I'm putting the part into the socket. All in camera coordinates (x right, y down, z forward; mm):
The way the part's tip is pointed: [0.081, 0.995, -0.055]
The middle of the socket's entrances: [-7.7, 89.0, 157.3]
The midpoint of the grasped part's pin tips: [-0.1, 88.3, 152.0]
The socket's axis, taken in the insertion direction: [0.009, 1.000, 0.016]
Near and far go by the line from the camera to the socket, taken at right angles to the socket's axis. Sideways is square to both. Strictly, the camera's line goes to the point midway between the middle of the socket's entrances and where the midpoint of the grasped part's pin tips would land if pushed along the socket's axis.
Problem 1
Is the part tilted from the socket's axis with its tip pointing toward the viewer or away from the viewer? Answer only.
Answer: Toward

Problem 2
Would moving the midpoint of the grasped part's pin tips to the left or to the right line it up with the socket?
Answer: Left

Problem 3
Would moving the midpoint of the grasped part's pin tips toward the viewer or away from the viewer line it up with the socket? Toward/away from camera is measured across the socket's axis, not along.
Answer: Away

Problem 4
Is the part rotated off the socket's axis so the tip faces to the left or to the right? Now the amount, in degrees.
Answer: 4 degrees right
